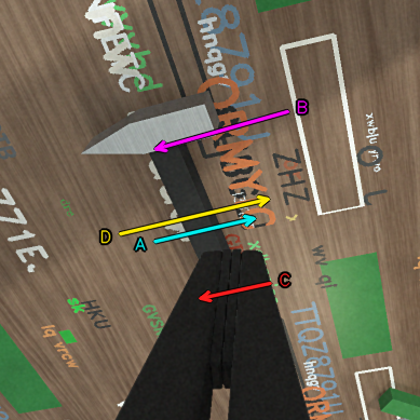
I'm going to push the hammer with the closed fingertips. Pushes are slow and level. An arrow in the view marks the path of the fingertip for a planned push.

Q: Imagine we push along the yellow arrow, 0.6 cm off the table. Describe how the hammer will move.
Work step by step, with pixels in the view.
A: The push goes from (120, 233) to (267, 199).
In the view, it goes mostly right.
The center of mass is at (167, 141).
The push's line passes below the center of mass.
Pushing right, below the center of mass, turns it counterclockwise.
Answer: It slides, and turns counterclockwise by about 45° (seen from above).
